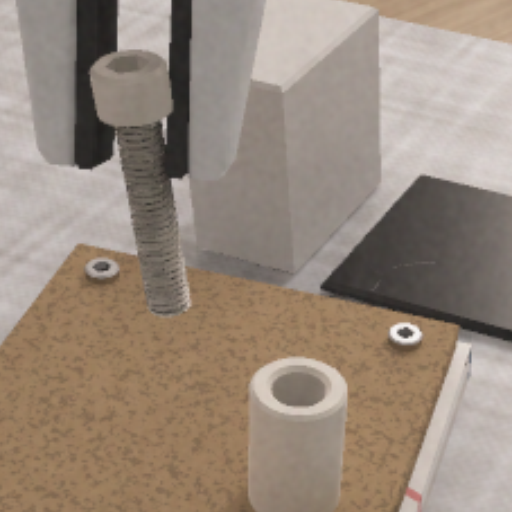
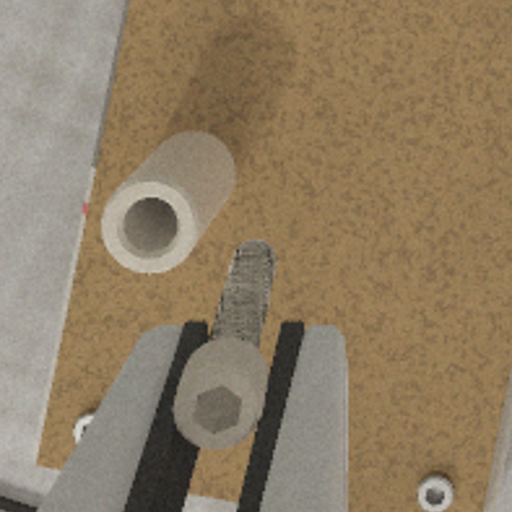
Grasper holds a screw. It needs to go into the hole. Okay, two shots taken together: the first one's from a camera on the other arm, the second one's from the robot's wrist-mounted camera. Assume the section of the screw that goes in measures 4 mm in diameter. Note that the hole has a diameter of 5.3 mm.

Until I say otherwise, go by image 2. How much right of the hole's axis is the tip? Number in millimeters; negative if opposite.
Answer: +12.0
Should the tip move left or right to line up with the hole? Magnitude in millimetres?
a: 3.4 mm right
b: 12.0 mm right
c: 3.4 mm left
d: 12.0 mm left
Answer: d
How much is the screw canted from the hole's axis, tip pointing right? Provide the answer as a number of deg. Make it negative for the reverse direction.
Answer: -6.9
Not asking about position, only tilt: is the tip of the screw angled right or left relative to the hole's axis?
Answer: left
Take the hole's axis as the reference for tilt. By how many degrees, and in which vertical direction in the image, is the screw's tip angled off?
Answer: 2.4° up
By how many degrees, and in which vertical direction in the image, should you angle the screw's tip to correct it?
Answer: 2.4° down
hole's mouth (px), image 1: (298, 385)
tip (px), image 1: (169, 305)
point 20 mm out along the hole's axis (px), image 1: (306, 205)
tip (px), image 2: (254, 259)
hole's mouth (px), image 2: (149, 226)
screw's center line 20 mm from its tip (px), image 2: (223, 385)
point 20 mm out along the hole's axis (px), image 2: (67, 325)
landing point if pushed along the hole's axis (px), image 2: (274, 223)
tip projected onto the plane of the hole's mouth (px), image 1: (172, 375)
